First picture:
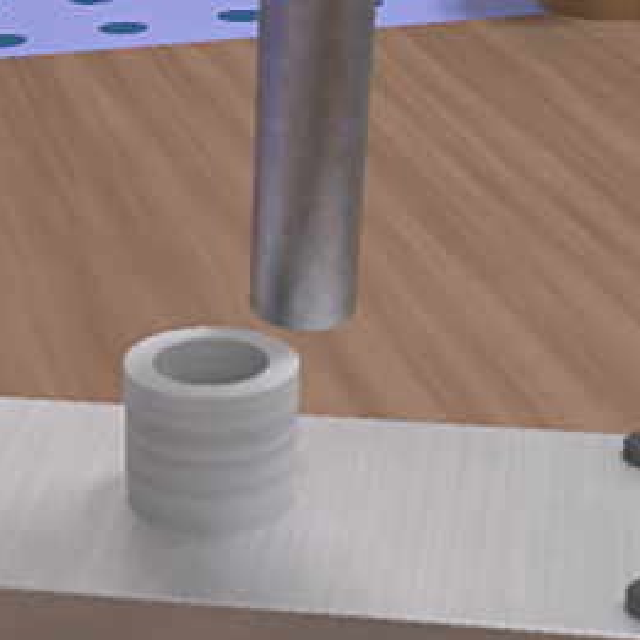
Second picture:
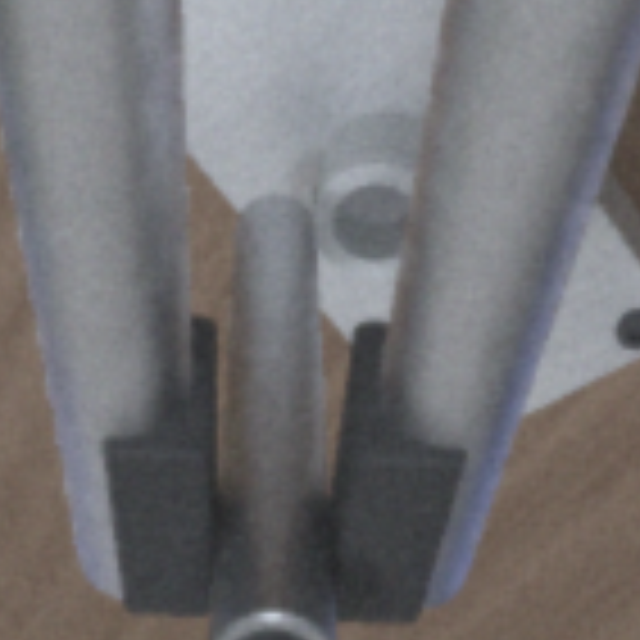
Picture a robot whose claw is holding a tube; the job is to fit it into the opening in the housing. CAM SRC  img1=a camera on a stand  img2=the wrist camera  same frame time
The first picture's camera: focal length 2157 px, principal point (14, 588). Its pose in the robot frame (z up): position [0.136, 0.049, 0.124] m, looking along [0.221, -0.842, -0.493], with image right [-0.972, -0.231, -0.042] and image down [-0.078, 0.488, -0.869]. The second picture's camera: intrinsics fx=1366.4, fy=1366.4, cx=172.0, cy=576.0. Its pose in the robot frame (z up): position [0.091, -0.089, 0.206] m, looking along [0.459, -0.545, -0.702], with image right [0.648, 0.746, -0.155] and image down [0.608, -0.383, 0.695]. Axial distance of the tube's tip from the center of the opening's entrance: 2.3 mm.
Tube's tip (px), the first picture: (302, 302)
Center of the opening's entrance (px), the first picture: (211, 361)
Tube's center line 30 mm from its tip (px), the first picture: (315, 34)
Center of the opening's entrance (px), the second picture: (375, 223)
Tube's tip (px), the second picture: (275, 232)
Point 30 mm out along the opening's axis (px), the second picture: (363, 349)
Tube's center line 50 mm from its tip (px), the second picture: (274, 416)
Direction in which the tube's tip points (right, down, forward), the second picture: [0.06, -0.60, 0.79]
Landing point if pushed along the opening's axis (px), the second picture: (276, 224)
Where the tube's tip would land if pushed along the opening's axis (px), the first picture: (302, 323)
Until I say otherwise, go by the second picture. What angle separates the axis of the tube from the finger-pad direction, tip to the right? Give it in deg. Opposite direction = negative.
0
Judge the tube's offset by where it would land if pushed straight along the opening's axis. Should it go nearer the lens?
Yes
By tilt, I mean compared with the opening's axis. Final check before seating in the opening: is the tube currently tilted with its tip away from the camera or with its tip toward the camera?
It is tilted with its tip 8° away from the camera.
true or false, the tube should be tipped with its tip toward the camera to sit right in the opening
true
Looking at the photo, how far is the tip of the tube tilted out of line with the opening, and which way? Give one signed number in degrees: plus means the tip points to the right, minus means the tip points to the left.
-5°
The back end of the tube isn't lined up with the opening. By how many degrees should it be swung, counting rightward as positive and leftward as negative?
-5°
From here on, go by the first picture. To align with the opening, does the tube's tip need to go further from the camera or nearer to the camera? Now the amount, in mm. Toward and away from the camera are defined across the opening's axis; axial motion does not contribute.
Nearer, 10.0 mm
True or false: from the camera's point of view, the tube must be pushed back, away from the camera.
False
